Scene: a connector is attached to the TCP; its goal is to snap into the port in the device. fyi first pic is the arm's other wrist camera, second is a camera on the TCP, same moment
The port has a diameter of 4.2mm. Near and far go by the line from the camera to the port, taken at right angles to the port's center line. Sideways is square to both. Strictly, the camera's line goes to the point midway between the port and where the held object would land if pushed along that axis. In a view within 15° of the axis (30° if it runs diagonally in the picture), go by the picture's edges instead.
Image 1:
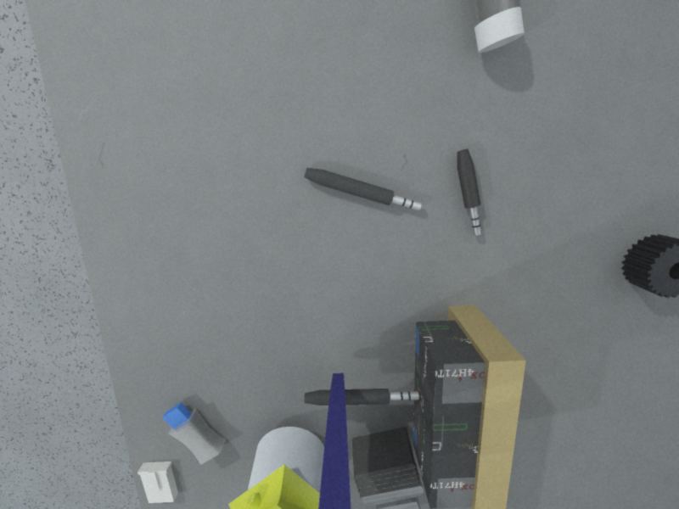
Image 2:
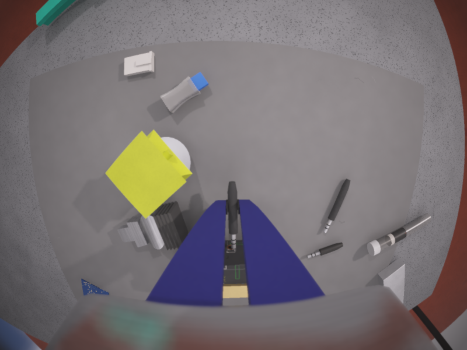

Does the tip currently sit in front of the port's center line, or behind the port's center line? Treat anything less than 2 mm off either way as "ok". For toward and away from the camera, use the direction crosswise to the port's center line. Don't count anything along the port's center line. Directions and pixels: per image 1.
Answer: in front

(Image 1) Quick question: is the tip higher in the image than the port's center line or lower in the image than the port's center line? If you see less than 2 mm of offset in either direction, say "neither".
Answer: neither

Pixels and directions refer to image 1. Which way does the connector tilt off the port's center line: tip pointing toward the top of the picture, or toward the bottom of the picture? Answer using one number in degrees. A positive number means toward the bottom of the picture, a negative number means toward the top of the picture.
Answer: 1
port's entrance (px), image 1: (419, 395)
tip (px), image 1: (419, 395)
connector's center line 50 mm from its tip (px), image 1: (311, 397)
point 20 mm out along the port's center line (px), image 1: (377, 397)
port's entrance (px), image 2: (230, 247)
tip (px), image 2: (233, 248)
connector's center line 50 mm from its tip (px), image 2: (232, 186)
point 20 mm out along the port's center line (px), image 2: (230, 225)
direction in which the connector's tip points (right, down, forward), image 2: [0.02, 0.97, 0.24]
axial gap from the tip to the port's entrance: 0.8 mm
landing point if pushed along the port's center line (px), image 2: (233, 248)
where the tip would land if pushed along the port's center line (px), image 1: (420, 395)

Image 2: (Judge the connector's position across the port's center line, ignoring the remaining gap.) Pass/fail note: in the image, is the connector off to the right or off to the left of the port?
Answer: Off to the right

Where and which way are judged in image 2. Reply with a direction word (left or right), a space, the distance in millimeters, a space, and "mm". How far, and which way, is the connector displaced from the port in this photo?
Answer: right 2.2 mm

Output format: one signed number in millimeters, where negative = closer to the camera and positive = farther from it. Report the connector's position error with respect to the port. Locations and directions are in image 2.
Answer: -2.5
